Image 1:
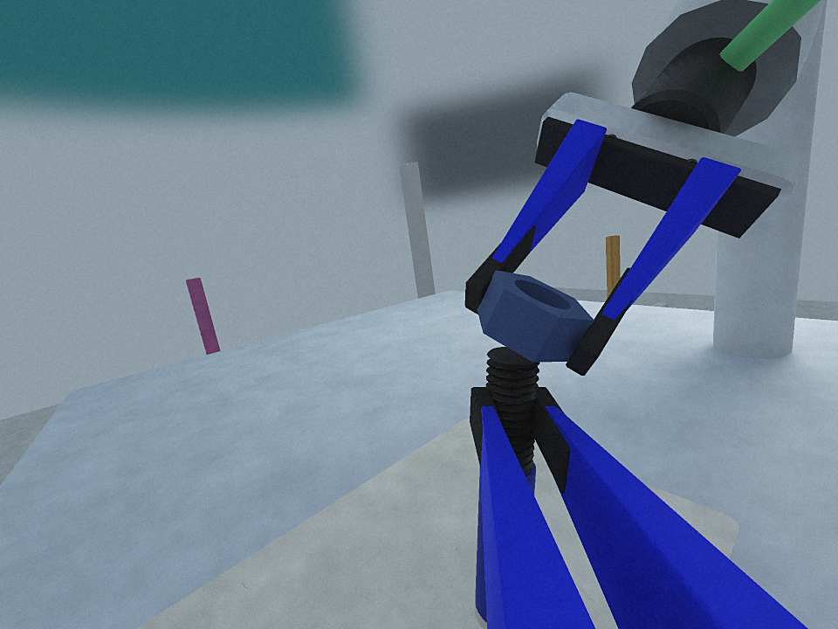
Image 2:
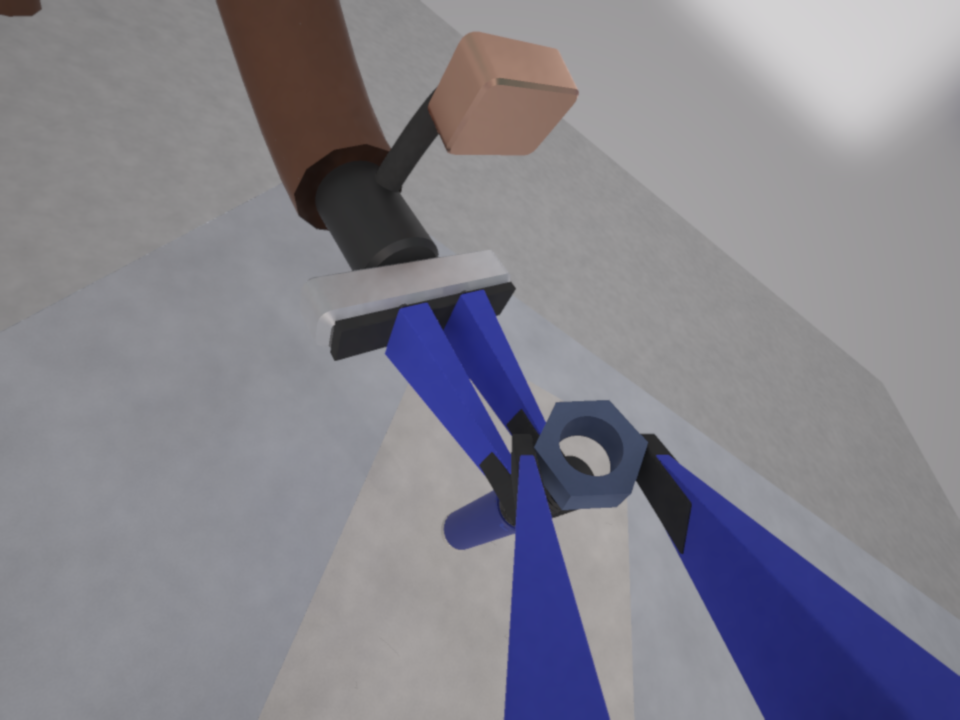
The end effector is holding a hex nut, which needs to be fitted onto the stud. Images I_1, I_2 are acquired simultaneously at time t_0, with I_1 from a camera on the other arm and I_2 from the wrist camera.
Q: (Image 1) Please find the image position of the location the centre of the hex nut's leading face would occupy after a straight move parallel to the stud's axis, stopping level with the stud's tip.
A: (519,357)

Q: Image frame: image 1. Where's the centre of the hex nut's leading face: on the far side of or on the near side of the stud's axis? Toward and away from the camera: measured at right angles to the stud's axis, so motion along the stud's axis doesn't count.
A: near side

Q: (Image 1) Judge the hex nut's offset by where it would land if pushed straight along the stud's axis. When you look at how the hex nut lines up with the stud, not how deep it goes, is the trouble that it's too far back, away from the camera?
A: No

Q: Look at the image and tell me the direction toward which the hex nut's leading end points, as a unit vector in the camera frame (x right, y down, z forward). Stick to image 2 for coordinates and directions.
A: [0.00, 0.55, 0.84]

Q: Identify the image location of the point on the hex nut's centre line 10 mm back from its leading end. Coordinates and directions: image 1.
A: (533,311)

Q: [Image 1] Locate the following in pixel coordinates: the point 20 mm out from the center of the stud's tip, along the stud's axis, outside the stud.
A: (515,301)

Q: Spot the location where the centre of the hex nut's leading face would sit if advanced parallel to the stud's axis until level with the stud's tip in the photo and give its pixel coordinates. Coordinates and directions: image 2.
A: (567,469)

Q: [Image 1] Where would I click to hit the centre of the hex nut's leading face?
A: (520,334)

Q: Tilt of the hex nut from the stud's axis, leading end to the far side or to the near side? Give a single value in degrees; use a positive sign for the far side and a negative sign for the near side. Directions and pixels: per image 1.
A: 9

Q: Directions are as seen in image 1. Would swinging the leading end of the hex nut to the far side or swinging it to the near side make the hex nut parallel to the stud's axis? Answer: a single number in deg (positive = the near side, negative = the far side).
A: 9

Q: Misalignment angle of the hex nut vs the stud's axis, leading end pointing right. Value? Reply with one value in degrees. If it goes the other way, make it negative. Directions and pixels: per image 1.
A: -23

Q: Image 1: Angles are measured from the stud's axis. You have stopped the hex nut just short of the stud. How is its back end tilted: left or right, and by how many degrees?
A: Right, 23°

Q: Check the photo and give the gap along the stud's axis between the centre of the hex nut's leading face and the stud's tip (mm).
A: 8.4

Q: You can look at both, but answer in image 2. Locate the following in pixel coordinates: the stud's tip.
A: (576,480)

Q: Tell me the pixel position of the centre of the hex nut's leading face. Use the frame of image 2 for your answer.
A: (580,462)

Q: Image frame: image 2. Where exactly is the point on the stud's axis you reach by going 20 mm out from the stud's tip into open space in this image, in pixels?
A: (611,465)

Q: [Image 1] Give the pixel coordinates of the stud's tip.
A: (513,353)

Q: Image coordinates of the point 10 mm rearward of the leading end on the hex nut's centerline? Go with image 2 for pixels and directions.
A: (586,452)

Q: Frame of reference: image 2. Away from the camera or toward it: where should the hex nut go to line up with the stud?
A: Away from it

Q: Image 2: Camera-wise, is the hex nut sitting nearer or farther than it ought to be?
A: nearer

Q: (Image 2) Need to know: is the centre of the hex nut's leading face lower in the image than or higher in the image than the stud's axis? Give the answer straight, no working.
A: higher

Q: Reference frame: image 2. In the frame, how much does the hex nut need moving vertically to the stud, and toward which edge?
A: 4.8 mm, toward the bottom edge
